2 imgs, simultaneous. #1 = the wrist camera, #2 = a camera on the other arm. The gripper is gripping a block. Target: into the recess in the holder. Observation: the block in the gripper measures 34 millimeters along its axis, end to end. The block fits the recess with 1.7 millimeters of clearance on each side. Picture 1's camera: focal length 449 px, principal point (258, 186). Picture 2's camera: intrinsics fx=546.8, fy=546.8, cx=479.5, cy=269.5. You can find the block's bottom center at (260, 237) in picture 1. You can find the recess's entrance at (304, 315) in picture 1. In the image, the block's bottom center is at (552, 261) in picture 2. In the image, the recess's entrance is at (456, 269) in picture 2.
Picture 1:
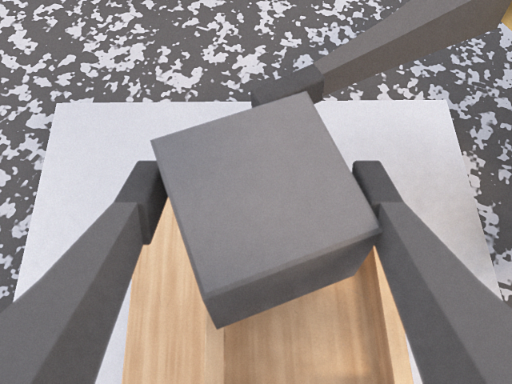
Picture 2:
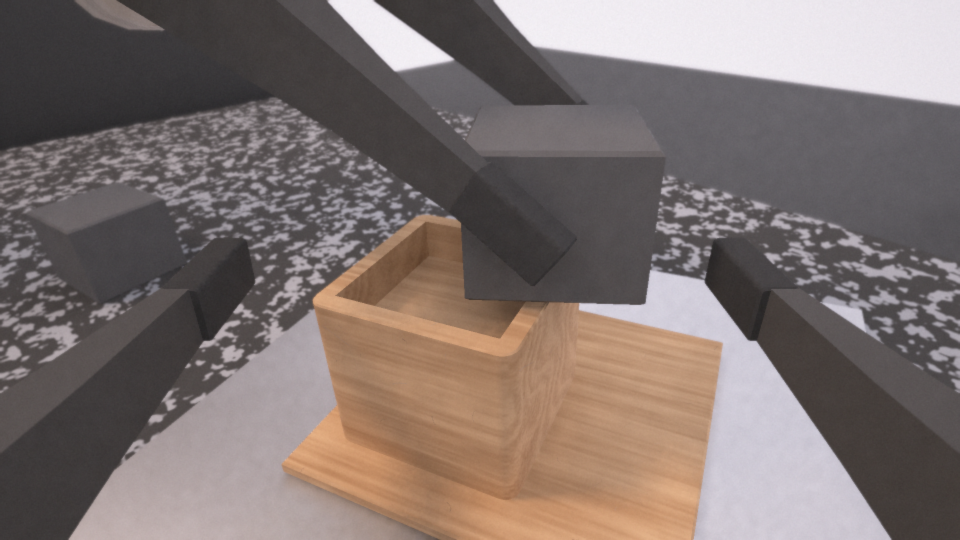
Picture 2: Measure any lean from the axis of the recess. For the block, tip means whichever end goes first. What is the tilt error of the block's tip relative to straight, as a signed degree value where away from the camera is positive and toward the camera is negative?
-2°
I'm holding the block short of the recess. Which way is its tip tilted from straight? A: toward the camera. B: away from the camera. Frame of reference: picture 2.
A
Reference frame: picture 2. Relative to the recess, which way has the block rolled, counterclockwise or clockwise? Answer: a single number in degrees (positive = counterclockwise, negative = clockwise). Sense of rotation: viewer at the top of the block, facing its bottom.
+19
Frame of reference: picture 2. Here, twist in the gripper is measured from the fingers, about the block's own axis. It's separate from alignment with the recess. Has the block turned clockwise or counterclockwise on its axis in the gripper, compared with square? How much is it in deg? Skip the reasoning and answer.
Counterclockwise, 21°
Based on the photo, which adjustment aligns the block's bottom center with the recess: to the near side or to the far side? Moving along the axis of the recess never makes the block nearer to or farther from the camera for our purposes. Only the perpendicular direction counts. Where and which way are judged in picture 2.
Near side
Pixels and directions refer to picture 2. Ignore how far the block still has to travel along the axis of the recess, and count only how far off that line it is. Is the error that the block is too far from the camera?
Yes
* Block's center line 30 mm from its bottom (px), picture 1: (260, 190)
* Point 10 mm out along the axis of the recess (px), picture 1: (309, 306)
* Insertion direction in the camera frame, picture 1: [-0.03, 0.46, 0.89]
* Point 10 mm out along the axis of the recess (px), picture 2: (453, 234)
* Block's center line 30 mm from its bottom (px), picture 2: (557, 144)
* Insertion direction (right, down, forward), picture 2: [0.04, 0.86, 0.51]
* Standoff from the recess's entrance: 0.10 cm
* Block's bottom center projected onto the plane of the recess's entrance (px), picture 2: (552, 265)
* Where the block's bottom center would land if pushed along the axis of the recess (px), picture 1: (260, 239)
